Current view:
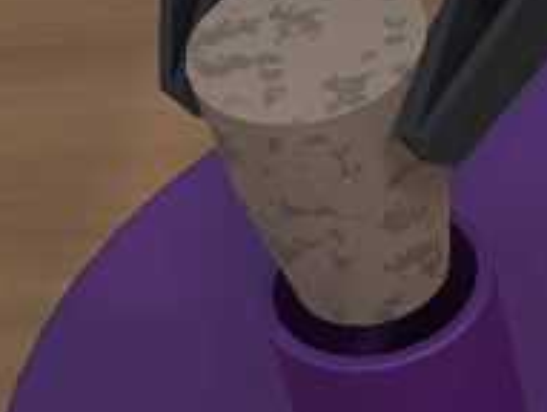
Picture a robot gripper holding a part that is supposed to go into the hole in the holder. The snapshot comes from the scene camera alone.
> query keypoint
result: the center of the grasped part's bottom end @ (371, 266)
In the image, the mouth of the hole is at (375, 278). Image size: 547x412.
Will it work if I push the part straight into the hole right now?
Yes. It's lined up and straight, so slide it straight in.

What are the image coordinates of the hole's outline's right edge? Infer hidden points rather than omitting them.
(475, 251)

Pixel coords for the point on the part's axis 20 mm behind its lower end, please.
(336, 142)

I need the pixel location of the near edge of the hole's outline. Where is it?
(396, 351)

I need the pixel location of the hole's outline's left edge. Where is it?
(273, 306)

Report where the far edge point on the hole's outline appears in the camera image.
(355, 210)

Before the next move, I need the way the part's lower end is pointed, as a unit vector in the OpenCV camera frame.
[0.08, 0.65, 0.76]

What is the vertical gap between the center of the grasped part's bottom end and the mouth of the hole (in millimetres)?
2.1 mm

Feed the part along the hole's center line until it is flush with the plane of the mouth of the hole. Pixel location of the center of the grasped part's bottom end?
(375, 278)
